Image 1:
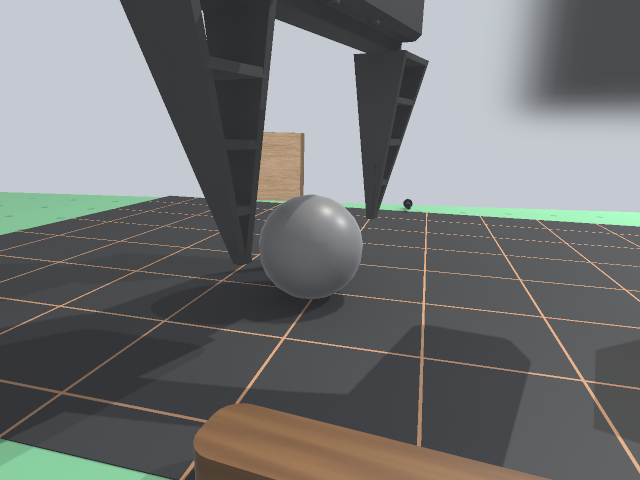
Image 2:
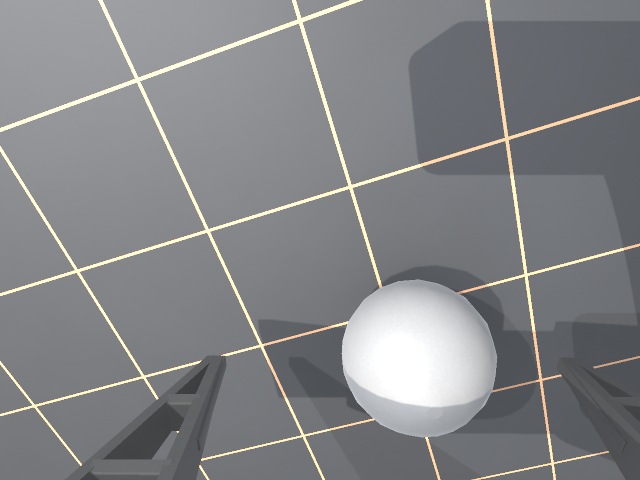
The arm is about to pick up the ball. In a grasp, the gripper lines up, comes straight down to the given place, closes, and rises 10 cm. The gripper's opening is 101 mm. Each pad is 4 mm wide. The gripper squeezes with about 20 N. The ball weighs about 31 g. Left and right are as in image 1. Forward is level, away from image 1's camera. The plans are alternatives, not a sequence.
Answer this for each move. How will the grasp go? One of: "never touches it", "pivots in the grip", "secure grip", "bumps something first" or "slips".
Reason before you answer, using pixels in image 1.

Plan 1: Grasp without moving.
Open fingertips: [247, 261] and [369, 218]
Their height above the table: 27 mm
Way in: clear.
The fingers overlap it by 20 mm from their tips.
Width at the pads: 45 mm
Once gripped, the pads press on it about 10° from head-on.
Weight: about 31 g
Center of mass: [310, 246], 1 mm horizontally from the middle of where it's gripped
The pads can hold that.
Answer: secure grip

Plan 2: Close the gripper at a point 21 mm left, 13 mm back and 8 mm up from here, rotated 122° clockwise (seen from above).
Open fingertips: [241, 204] and [326, 253]
Their height above the table: 35 mm
Way in: clear.
The fingers overlap it by 6 mm from their tips.
They meet a corner or a slope.
That's too steep for friction to hold.
Answer: slips

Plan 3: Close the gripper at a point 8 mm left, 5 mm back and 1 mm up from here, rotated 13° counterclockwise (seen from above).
Open fingertips: [251, 265] and [337, 215]
Their height above the table: 28 mm
Way in: clear.
The fingers overlap it by 18 mm from their tips.
Width at the pads: 44 mm
Once gripped, the pads press on it about 15° from head-on.
Weight: about 31 g
Center of mass: [310, 246], 4 mm horizontally from the middle of where it's gripped
The pads can hold that.
Answer: secure grip
